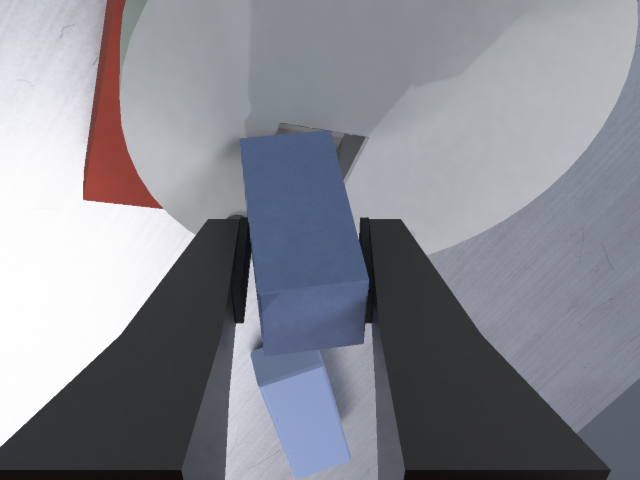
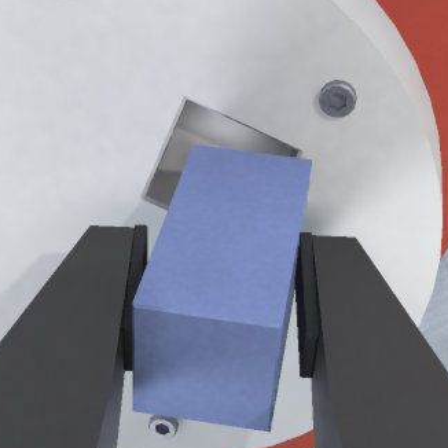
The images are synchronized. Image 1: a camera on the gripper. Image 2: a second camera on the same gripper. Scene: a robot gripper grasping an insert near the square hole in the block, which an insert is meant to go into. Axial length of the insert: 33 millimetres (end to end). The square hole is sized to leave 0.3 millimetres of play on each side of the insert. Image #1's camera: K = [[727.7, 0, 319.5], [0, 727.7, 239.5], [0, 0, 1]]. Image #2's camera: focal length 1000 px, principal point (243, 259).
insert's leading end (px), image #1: (286, 167)
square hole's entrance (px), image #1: (309, 165)
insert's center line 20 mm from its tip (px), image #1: (301, 252)
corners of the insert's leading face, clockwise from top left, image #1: (239, 137), (330, 128), (329, 194), (245, 203)
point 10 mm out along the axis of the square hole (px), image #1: (318, 206)
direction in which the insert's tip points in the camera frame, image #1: [-0.15, -0.73, 0.67]
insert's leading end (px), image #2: (248, 201)
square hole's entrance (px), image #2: (219, 175)
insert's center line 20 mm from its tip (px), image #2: (224, 294)
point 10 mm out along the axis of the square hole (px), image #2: (204, 212)
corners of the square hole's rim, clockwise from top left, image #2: (186, 100), (298, 152), (250, 244), (144, 196)
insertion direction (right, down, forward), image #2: [0.16, -0.53, 0.83]
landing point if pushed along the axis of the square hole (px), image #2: (251, 193)
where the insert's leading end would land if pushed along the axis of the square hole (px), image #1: (284, 159)
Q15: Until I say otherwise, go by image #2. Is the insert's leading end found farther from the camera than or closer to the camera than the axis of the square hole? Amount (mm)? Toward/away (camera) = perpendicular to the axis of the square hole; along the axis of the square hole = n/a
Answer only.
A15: 1.0 mm farther
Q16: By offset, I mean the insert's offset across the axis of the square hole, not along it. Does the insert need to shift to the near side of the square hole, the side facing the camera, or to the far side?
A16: near
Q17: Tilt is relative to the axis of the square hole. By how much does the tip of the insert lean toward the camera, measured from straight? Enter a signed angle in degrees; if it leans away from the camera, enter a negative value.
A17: 3°
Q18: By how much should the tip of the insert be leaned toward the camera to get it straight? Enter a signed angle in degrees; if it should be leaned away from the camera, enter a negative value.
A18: -3°
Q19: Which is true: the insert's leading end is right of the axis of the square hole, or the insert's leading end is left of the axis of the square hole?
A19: right
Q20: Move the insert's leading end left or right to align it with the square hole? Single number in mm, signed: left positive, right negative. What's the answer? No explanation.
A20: 4.8
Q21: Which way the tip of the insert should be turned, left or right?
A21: It should be turned to the right.
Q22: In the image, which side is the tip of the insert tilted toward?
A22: Left
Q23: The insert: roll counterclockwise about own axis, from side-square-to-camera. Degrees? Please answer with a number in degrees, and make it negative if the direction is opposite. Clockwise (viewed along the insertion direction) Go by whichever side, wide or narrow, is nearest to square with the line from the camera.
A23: 9
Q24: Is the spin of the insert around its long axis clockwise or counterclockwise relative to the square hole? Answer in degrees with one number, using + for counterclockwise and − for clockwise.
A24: 19
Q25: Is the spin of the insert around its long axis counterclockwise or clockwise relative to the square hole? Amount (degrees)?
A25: 19° counterclockwise
